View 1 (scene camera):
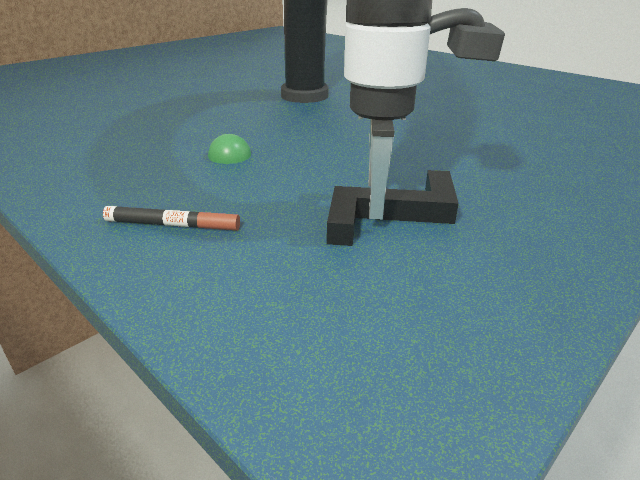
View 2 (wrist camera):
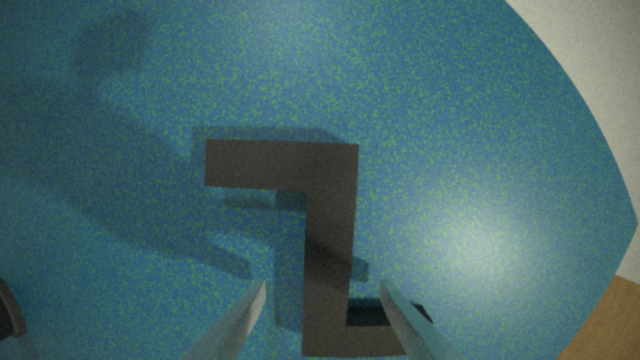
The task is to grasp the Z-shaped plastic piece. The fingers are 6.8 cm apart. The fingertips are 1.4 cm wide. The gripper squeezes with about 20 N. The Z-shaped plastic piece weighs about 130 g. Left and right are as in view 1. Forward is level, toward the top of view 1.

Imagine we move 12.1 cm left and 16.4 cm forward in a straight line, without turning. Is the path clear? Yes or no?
No
